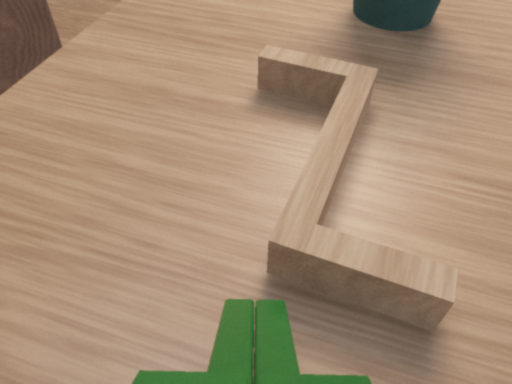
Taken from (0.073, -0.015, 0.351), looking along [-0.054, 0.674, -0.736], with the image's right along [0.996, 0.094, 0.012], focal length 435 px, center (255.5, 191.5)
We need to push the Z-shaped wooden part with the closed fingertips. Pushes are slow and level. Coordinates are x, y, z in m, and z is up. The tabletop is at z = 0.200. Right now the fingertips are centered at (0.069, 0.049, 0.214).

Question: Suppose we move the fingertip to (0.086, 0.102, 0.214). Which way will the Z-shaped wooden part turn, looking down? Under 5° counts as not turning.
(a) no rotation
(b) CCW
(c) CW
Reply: a

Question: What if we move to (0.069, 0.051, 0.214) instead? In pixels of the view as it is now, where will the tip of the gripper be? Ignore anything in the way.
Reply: (255, 324)
